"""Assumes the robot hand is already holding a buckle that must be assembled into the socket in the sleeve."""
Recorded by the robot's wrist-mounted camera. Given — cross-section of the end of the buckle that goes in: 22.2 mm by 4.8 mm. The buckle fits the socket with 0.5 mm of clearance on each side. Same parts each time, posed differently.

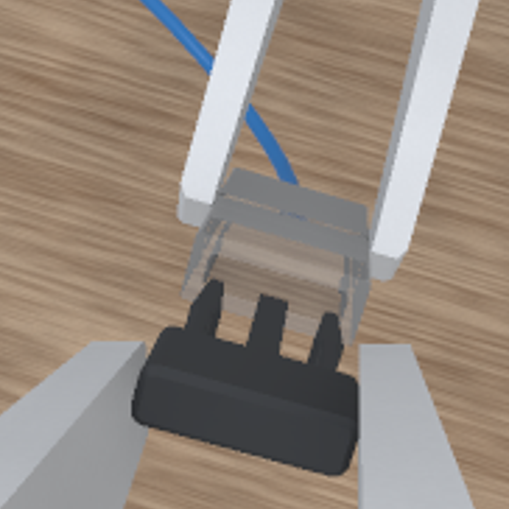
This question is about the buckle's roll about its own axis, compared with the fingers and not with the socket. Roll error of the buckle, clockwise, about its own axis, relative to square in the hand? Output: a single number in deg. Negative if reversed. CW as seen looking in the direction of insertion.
16
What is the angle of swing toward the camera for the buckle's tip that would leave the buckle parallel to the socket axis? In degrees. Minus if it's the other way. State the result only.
0
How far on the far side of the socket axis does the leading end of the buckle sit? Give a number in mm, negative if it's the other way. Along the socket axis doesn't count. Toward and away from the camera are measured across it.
0
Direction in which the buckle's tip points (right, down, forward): [0.00, -0.31, 0.95]

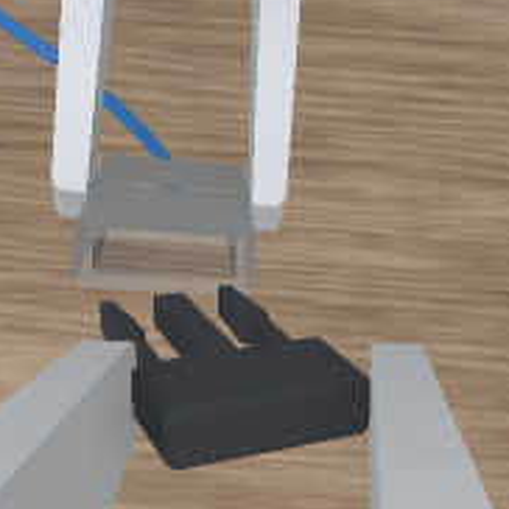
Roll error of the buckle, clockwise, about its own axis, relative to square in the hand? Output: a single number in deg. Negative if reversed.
1
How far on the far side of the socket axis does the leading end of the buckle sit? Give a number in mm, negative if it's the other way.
2
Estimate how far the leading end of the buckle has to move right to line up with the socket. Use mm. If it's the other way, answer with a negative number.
-1
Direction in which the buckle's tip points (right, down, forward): [-0.43, -0.32, 0.84]

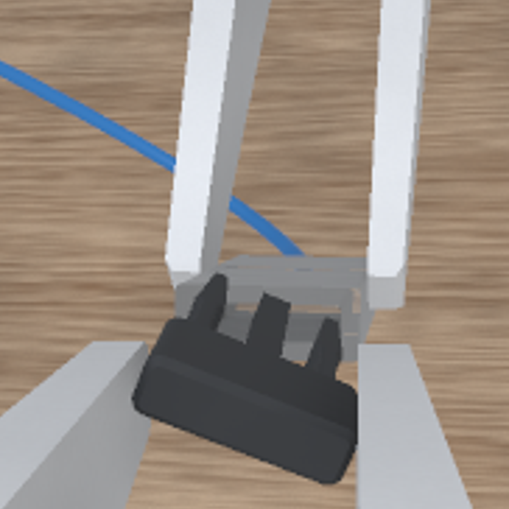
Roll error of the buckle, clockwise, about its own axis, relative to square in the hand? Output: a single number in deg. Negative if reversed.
23
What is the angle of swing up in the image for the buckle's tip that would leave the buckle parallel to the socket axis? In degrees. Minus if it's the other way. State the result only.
-10
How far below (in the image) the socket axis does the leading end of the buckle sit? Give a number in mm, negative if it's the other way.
-3
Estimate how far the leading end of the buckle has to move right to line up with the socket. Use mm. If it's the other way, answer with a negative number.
-1
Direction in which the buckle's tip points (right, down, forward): [0.00, -0.31, 0.95]
